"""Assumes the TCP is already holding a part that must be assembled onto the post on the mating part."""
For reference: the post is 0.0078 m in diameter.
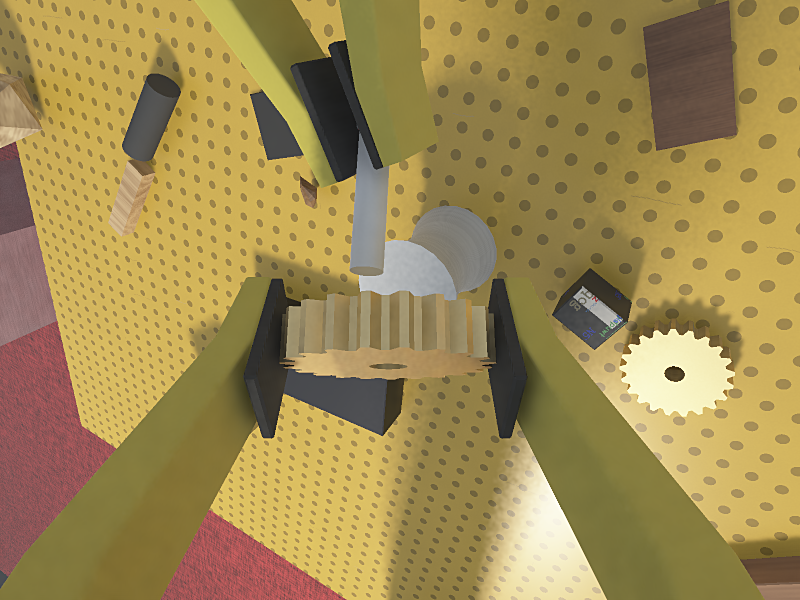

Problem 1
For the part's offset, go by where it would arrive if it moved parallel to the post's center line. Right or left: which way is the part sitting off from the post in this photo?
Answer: right
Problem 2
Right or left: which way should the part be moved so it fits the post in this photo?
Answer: left
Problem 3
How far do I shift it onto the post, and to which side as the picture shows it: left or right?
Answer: 5.5 mm to the left
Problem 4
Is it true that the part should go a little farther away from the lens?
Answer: Yes
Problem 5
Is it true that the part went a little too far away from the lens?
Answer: No
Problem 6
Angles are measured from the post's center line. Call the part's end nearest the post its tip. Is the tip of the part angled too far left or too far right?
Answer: Too far left
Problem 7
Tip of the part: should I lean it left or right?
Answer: Right.
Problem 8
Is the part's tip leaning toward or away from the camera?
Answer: It's leaning away from the camera.
